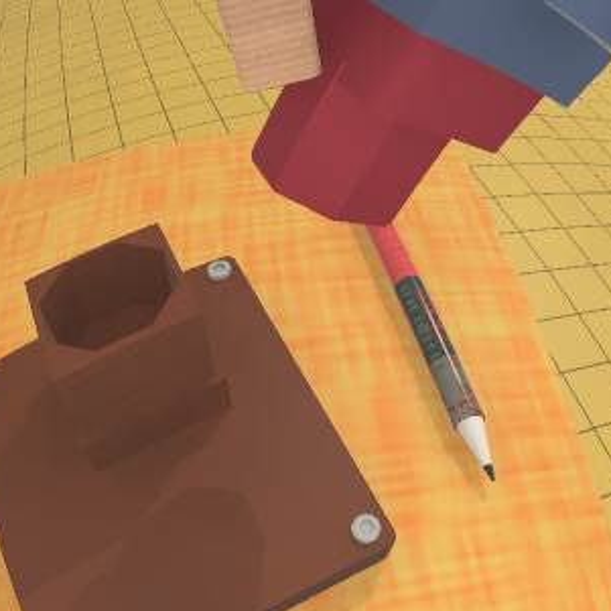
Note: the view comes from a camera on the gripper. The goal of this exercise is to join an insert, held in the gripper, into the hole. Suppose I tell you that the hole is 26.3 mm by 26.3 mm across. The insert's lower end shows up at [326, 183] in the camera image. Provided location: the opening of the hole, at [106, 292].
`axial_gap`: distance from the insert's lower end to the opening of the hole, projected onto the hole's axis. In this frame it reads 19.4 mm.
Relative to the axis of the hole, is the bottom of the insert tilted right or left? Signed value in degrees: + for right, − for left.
-23

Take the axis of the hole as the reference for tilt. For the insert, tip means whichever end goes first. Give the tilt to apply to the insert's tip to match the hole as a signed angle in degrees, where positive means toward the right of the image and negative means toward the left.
+23°

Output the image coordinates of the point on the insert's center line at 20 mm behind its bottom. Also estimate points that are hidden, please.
[387, 84]

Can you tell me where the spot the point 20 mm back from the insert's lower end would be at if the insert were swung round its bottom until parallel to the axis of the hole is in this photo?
[340, 82]

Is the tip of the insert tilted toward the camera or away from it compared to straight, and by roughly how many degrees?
Toward the camera, 7°

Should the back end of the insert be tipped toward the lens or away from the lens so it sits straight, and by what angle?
Toward the lens, 7°

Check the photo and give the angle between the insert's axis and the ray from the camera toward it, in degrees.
67°

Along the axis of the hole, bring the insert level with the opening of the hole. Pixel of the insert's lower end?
[318, 261]

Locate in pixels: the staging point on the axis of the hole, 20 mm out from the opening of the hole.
[79, 215]
